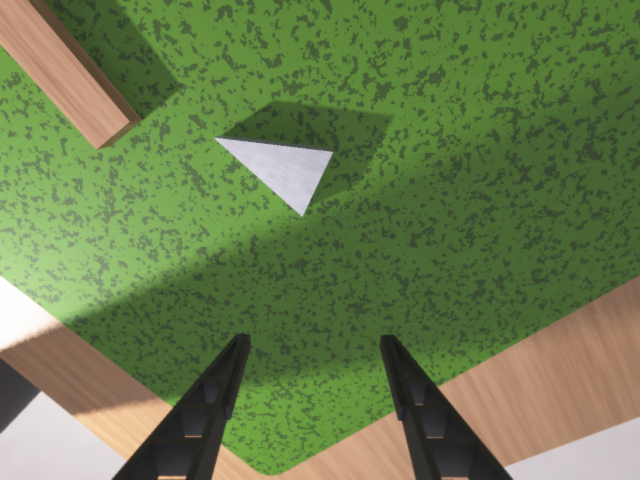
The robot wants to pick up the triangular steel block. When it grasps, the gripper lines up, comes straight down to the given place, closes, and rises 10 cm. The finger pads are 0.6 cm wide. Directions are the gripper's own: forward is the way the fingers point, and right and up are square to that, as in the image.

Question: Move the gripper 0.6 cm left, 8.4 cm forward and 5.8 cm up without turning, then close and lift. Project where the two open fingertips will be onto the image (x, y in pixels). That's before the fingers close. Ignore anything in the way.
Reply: (261, 161) and (353, 163)

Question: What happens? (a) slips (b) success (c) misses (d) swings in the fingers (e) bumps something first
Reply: e
